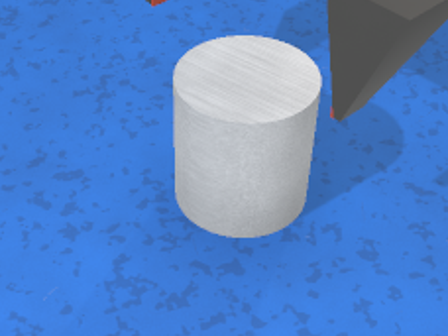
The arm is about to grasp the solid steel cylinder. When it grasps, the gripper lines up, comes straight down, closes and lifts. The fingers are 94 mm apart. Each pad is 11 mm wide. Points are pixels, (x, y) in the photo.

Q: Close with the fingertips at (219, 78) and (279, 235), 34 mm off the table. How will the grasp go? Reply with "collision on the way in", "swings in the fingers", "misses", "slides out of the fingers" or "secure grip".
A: secure grip
